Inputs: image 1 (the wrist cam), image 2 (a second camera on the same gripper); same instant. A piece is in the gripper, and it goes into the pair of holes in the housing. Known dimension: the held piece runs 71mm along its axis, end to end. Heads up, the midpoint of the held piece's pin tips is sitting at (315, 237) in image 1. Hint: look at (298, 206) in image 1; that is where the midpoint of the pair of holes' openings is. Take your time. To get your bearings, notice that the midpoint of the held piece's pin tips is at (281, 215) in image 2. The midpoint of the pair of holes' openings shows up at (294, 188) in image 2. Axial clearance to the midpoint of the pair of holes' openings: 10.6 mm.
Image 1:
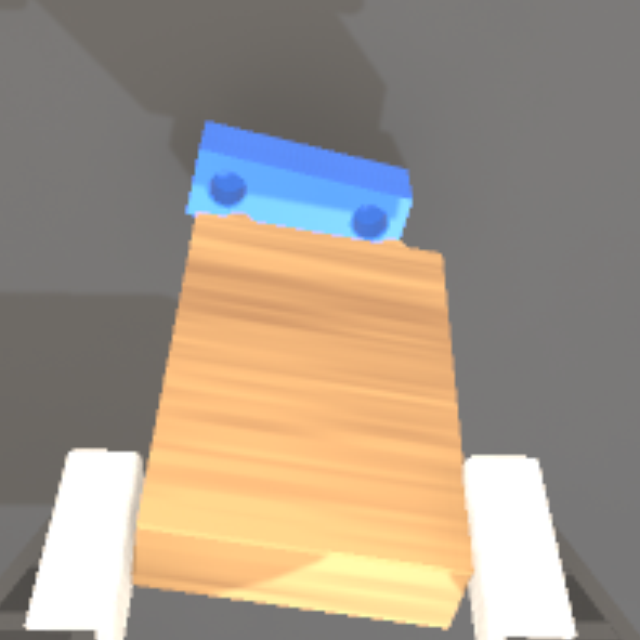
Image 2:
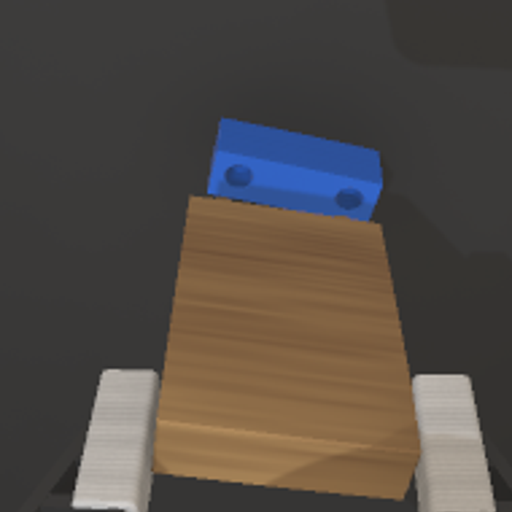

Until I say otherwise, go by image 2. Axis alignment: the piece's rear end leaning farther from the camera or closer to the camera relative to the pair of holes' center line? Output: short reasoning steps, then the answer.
If it were straight, the piece would be seen about 38° from end-on
It's seen about 30° from end-on
Its rear end leans 38 - 30 = 8° closer to the camera, so its leading end points farther from the camera
Final answer: closer

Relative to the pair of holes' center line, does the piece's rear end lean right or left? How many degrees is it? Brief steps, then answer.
Leading end at (281, 215)
50 mm back along its center line: (284, 369)
If it were straight, that would be at (277, 398)
The difference has a component of 6.8 px right
At about 5.94 px/mm, that's 6.8 / 5.94 = 1.1 mm
Its rear end leans asin(1.1 / 50) = 1° that way, so its leading end points left
Final answer: right, 1°

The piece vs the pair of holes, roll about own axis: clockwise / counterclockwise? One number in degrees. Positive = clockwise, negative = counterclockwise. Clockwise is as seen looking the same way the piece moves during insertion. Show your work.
Across its leading end, its midline runs from (209, 205) to (351, 226)
Matched to the pair of holes, that would run from (210, 201) to (350, 230)
So it's rolled about 4° counterclockwise
Final answer: -4

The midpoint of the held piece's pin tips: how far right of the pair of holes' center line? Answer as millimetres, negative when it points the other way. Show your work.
Leading end at (281, 215), pair of holes at (294, 188)
Gap along the axis ≈ 10.6 mm
Pushed straight in, it lands at (281, 186)
Its miss has a component of 12.8 px left
Scale that way ≈ 4.53 px/mm
Offset = 12.8 / 4.53 = 2.8 mm
Final answer: -2.8

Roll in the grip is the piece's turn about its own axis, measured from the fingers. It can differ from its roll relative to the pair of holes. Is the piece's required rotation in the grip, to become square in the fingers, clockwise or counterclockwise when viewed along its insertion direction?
Counterclockwise
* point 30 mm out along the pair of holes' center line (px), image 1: (296, 290)
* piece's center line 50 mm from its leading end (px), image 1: (305, 451)
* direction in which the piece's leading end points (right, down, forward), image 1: [0.04, -0.69, 0.73]
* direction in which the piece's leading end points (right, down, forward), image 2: [-0.01, -0.63, 0.77]
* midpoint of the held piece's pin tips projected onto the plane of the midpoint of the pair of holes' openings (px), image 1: (315, 210)
